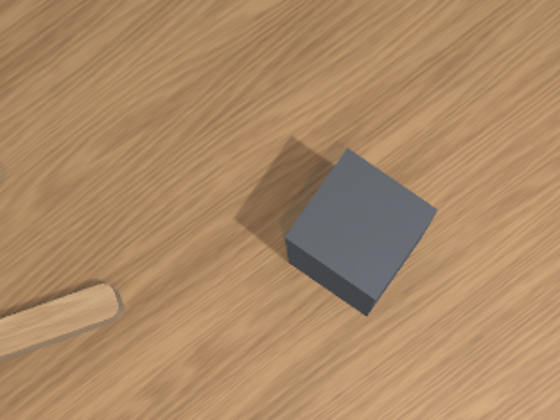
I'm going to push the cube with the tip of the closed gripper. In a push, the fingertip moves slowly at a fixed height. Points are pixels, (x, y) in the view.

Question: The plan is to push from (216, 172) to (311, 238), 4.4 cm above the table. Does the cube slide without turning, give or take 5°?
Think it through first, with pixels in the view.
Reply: In the view, it goes mostly right.
The center of mass is at (357, 238). Projected to the push's height, it's at (360, 227).
The push's line passes below the center of mass.
Pushing right, below the center of mass, turns it counterclockwise.
Answer: No
